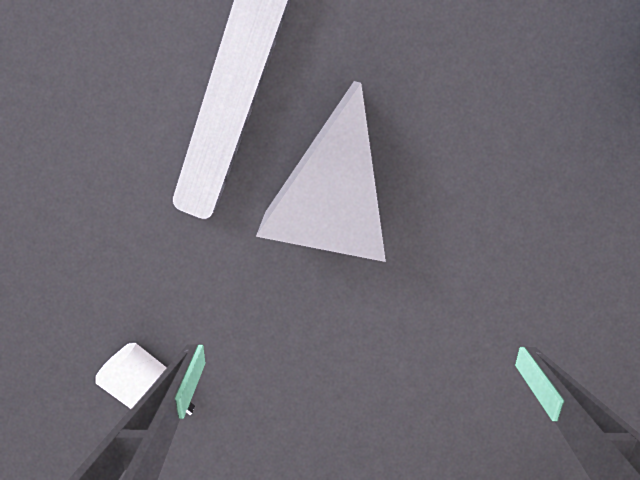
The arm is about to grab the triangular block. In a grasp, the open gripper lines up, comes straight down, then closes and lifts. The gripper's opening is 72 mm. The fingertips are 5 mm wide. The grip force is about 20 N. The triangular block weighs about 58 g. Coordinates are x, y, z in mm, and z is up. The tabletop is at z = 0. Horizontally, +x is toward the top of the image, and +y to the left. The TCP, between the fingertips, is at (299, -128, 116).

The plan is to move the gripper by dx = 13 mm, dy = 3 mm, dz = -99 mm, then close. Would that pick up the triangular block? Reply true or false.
true

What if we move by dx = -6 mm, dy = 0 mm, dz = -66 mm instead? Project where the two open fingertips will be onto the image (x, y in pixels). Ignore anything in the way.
(251, 255) and (436, 257)

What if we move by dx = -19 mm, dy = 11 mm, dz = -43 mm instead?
(210, 317) and (417, 319)
